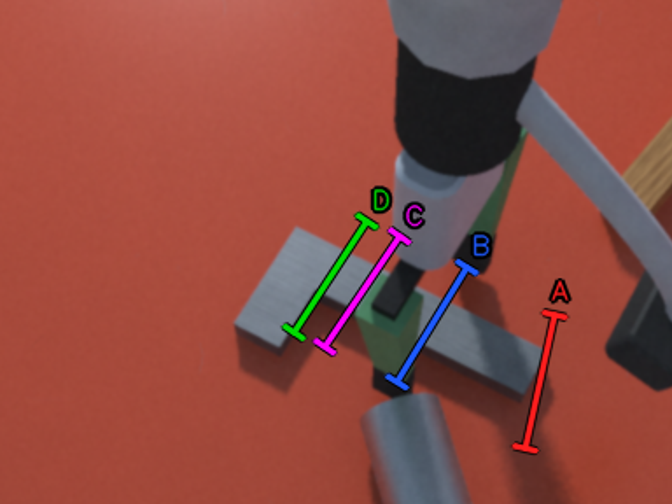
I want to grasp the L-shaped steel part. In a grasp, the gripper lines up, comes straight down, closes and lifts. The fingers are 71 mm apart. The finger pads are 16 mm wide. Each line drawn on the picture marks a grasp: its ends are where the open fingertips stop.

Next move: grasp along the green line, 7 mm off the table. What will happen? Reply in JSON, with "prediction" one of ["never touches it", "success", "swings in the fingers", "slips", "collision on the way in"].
{"prediction": "collision on the way in"}
